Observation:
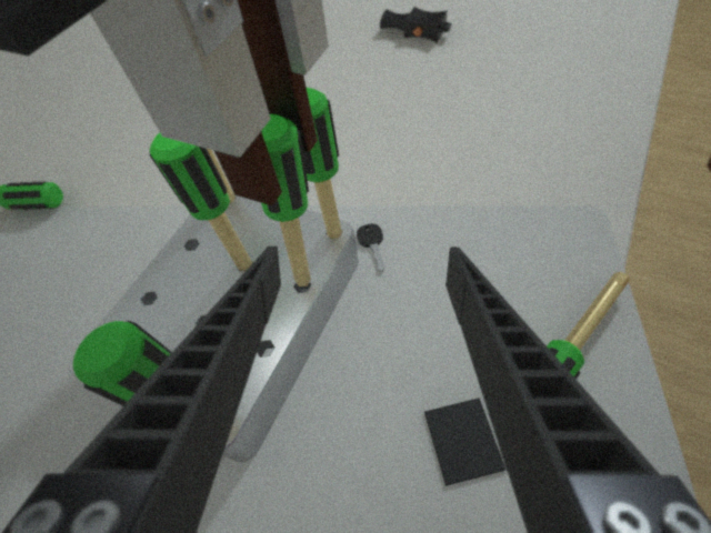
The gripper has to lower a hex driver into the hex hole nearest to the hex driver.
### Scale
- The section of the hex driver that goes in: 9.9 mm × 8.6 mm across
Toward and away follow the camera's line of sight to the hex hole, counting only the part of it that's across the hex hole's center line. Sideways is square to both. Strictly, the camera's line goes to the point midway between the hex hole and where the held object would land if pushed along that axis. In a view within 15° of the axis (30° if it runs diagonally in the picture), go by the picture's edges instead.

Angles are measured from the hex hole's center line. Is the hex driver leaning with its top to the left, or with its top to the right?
Top to the right
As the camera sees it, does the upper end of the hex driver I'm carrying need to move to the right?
No
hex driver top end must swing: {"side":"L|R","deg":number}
{"side":"L","deg":5}
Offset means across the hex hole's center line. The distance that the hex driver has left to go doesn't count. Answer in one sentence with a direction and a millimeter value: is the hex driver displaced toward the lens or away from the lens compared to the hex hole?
It is displaced 2 mm away from the lens.
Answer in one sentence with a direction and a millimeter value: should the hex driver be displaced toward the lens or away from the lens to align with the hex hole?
It should be displaced 2 mm toward the lens.
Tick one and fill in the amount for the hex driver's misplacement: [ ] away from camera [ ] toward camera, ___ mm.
Away from camera, 2 mm
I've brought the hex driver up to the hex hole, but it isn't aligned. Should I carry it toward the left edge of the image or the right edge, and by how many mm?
The left edge, 1 mm
